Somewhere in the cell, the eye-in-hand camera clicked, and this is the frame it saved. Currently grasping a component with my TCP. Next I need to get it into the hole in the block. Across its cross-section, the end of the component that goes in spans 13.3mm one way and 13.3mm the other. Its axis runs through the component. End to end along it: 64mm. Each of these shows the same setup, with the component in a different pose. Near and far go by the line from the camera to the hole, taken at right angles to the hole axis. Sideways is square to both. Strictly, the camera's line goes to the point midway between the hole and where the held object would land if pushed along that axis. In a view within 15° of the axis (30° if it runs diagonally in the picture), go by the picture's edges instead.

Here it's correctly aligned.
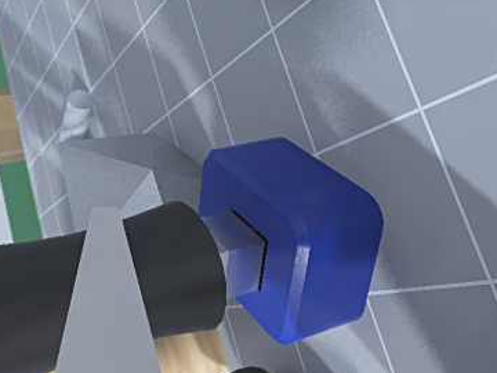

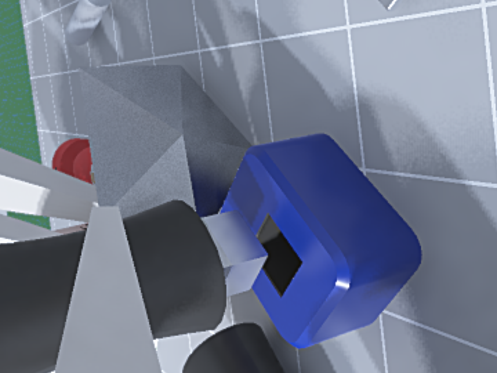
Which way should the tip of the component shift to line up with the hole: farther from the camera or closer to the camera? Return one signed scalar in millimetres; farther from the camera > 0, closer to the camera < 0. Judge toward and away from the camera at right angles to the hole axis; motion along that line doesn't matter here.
-1.5

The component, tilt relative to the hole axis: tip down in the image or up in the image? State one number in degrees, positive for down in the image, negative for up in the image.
0
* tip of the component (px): (245, 249)
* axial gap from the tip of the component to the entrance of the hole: 6.1 mm

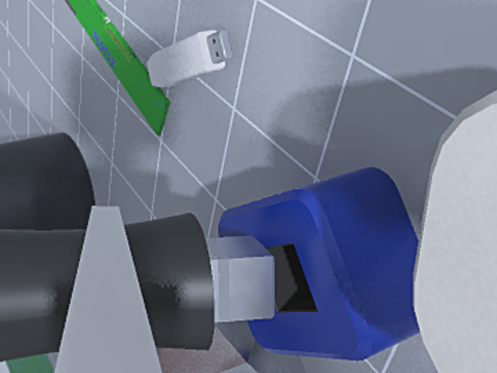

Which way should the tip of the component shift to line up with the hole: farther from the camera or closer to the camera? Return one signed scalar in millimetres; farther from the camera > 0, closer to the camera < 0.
-2.2

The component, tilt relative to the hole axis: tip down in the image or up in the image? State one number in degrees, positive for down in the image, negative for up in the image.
15
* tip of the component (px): (264, 274)
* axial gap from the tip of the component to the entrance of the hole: 3.0 mm

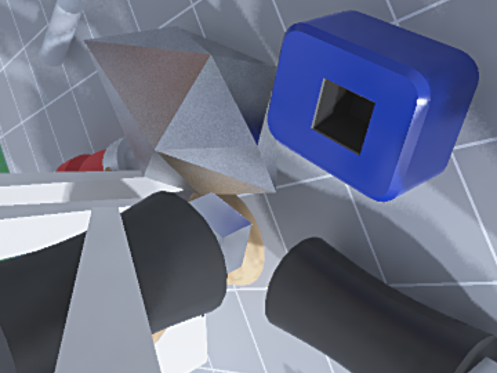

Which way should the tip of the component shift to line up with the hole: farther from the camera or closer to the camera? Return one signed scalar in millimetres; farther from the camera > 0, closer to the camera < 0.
-23.2

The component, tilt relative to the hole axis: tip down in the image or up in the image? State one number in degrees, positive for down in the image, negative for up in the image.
0
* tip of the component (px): (228, 228)
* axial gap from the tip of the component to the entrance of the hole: 26.7 mm

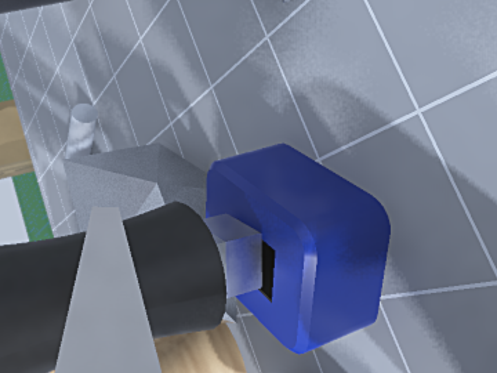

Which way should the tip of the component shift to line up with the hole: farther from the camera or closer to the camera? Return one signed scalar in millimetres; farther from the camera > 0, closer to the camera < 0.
-0.1

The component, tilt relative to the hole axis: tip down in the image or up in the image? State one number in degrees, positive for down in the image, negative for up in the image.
3
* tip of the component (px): (245, 249)
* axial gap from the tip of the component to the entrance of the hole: 1.2 mm

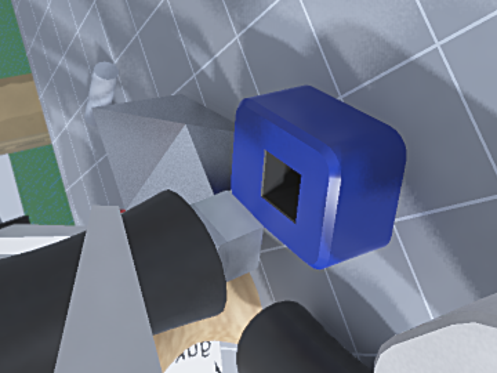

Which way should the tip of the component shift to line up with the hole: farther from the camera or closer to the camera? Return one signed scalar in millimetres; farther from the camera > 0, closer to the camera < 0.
7.6

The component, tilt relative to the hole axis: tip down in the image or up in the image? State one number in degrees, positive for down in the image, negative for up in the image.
-5
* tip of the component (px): (244, 228)
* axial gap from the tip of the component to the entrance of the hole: 18.1 mm

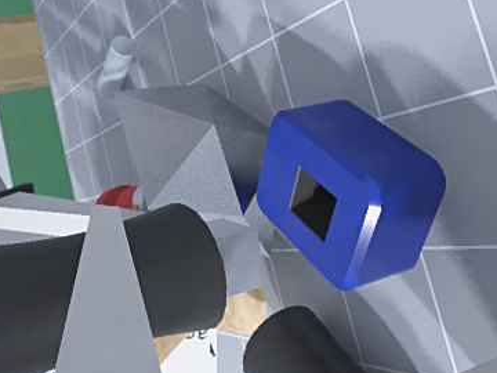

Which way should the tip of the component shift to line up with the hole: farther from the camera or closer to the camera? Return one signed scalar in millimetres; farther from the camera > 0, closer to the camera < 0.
1.5

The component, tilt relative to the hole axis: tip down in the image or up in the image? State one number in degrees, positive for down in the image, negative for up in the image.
1
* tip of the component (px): (243, 250)
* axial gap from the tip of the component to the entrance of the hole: 23.7 mm

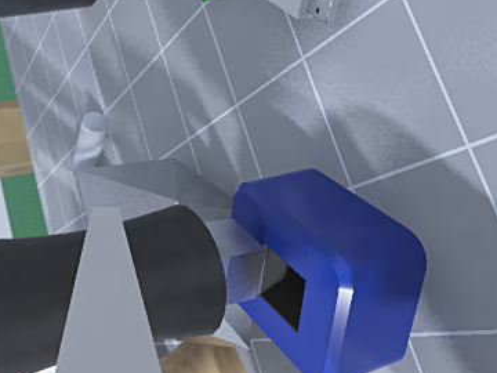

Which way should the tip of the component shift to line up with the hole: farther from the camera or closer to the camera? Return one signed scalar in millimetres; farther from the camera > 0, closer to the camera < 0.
-4.7

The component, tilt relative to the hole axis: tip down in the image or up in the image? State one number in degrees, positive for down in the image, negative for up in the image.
3
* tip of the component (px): (245, 256)
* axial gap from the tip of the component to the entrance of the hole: 3.3 mm
